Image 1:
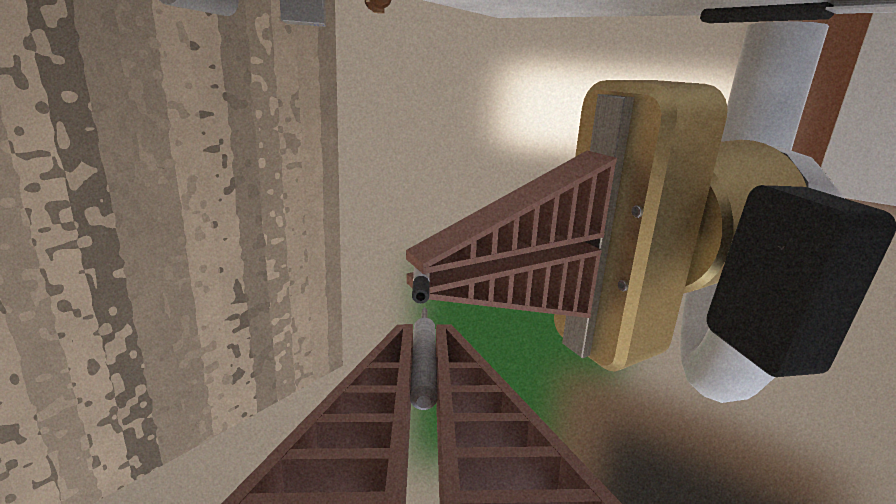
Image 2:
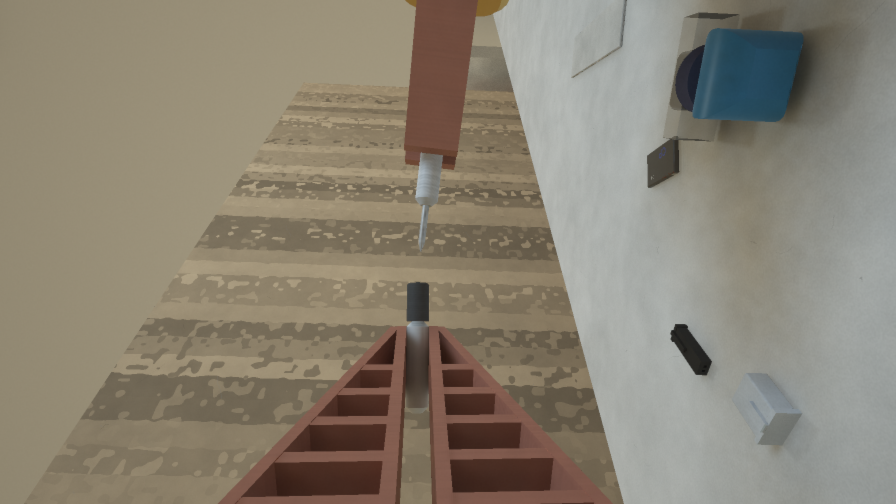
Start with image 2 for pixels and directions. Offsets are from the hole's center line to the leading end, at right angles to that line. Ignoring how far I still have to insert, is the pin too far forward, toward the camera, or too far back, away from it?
It's too far forward.
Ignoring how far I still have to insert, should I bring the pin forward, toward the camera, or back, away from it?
I should bring it back.
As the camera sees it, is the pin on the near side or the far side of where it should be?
the near side
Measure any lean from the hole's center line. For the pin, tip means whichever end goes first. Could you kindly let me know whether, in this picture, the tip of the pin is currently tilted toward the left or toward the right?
The tip is tilted toward the left.
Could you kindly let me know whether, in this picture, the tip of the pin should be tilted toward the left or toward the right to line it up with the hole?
The tip should be tilted toward the right.
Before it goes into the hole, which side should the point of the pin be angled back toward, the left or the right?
It should be angled back toward the right.
